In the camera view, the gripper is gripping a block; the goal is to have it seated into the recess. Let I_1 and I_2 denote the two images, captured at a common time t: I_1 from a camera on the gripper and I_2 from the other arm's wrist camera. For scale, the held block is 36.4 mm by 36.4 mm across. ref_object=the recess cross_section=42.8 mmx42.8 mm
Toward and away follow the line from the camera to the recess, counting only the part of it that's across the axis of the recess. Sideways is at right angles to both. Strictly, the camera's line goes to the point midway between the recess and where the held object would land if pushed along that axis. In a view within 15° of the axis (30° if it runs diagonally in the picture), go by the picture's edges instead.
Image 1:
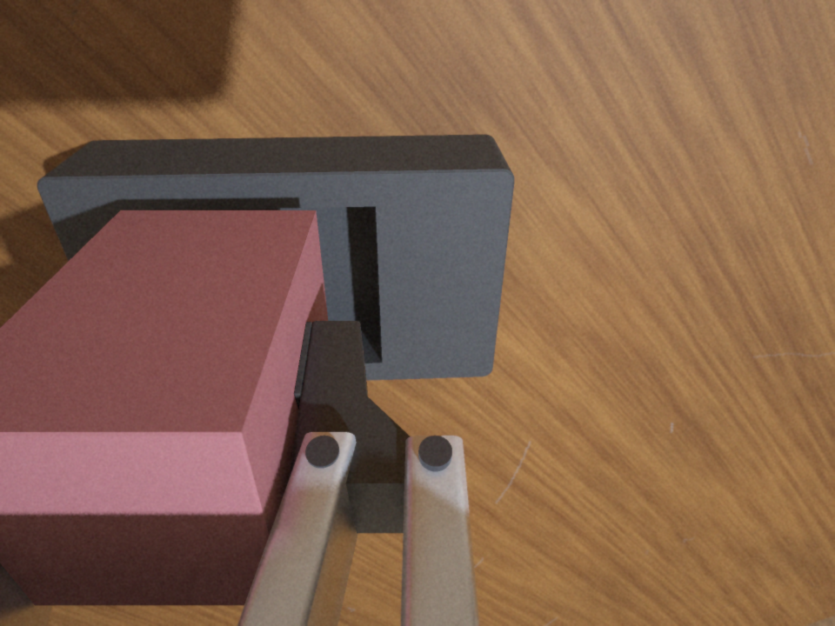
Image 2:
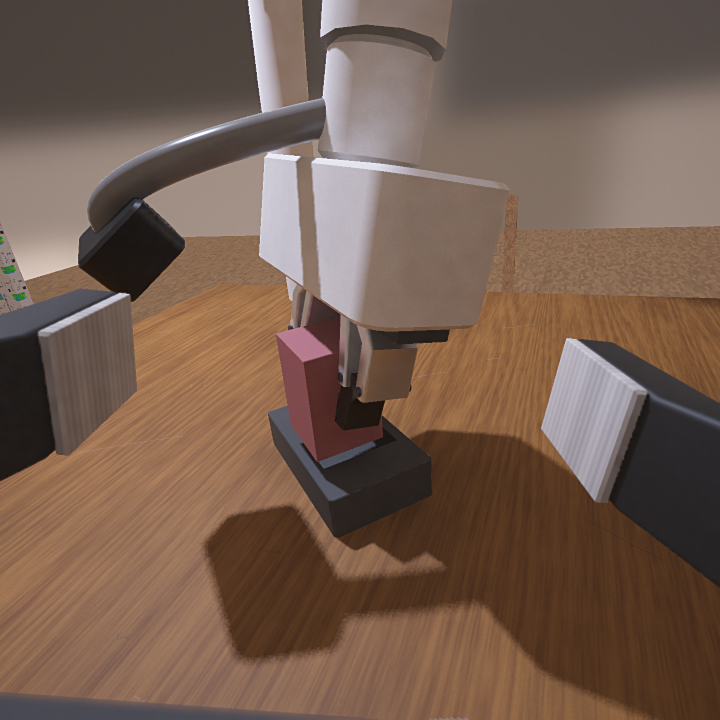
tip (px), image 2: [335, 431]
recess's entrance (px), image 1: [285, 294]

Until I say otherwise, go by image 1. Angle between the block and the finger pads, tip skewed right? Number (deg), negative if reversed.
0
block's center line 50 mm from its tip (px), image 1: [136, 501]
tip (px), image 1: [237, 290]
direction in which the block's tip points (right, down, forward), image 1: [0.00, -0.58, 0.81]

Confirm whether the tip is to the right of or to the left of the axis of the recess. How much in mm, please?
left, 9.9 mm
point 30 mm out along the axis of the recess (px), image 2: [337, 386]
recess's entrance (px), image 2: [343, 434]
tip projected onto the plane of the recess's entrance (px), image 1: [246, 267]

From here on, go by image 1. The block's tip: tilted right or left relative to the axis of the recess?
right
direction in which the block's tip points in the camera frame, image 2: [0.07, 0.88, 0.47]
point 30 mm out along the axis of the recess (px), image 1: [262, 386]
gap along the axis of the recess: 9.2 mm
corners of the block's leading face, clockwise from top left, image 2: [290, 425], [350, 405], [383, 437], [317, 462]
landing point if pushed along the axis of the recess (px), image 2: [337, 445]
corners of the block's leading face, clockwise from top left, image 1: [121, 209], [316, 209], [332, 358], [171, 358]
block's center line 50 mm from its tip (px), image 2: [325, 345]

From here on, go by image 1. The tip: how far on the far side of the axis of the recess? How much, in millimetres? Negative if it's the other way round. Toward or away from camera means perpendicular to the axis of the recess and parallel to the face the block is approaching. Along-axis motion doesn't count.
-3.8

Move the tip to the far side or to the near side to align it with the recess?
far side
